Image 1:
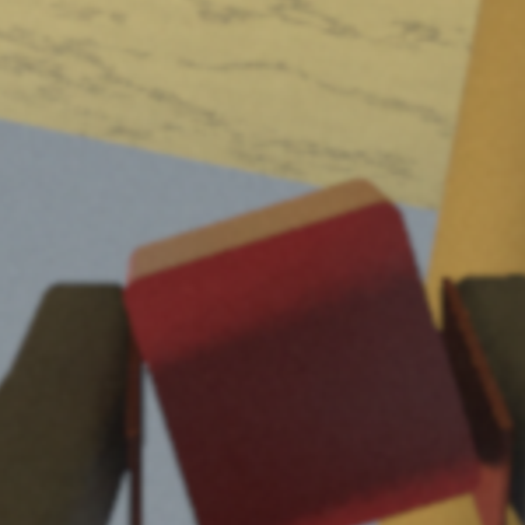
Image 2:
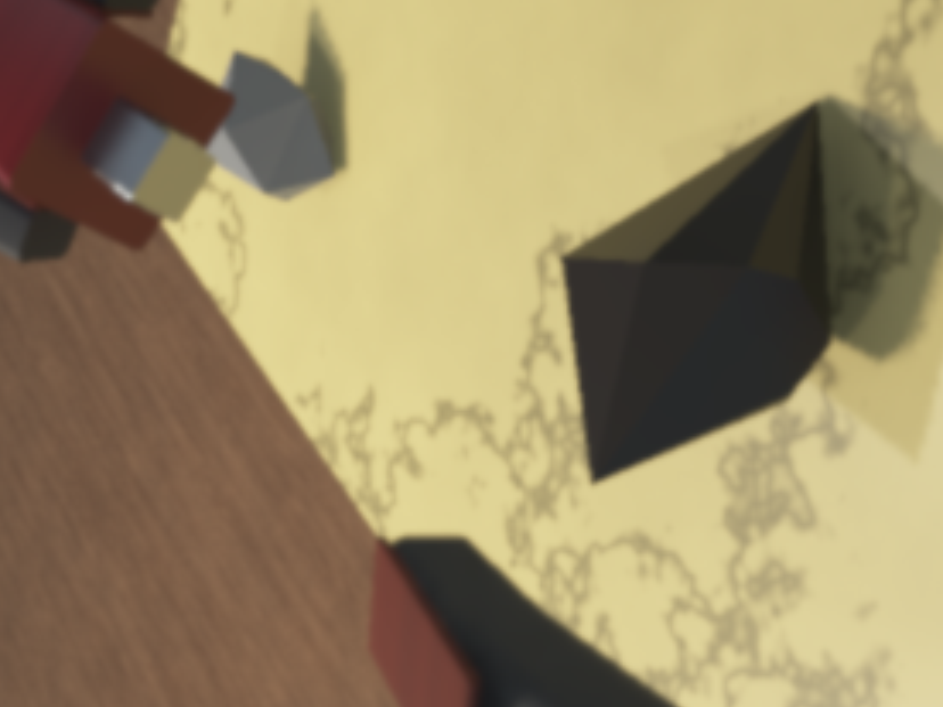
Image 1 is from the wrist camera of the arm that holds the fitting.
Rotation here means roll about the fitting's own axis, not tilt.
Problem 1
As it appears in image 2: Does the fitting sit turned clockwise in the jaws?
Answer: Yes

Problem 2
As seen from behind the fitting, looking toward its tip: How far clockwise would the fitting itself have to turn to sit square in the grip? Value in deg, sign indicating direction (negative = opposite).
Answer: 16
